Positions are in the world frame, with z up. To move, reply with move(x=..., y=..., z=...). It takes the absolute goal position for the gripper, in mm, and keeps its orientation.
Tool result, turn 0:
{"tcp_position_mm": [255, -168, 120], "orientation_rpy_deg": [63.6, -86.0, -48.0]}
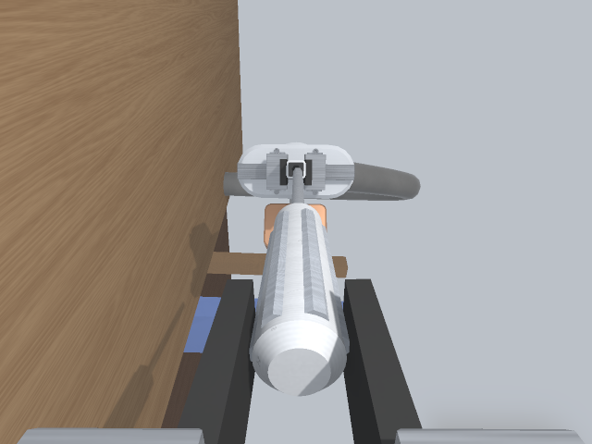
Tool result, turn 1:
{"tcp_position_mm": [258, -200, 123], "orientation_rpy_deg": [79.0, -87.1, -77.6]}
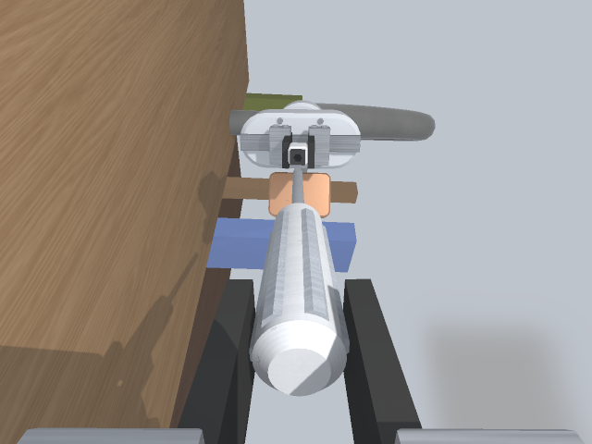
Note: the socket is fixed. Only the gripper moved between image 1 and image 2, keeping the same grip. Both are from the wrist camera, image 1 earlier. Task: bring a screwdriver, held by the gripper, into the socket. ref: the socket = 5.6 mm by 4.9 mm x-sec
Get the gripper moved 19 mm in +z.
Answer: move(x=258, y=-200, z=142)
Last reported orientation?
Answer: [79.0, -87.1, -77.6]
